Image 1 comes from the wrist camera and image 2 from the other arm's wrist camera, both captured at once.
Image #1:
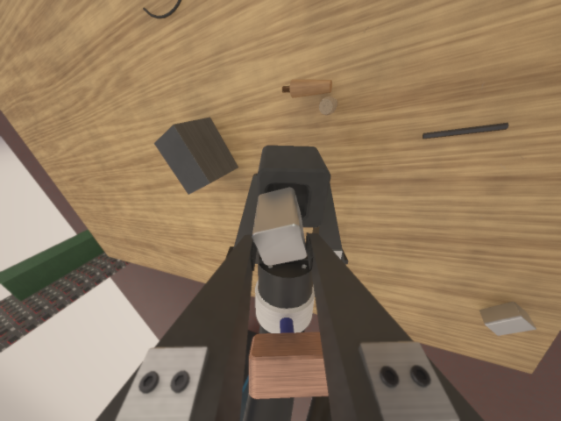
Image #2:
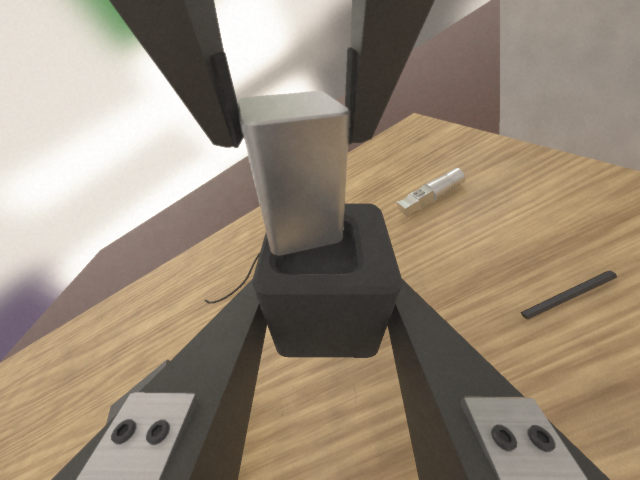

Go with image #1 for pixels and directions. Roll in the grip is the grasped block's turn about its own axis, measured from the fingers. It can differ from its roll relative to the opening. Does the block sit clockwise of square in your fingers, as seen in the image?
No
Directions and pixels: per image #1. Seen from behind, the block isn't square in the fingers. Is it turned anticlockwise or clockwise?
anticlockwise
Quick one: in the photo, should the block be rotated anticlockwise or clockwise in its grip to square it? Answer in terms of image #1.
It should be rotated clockwise in its grip.
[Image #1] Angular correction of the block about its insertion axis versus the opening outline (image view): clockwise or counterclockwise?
clockwise
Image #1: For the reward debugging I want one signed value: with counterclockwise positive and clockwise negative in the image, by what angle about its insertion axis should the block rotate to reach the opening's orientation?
-17°
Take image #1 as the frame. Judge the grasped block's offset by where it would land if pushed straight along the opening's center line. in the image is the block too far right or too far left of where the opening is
too far left
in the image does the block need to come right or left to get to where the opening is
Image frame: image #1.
right
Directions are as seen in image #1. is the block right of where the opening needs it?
no
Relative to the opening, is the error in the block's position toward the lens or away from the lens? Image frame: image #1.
Toward the lens
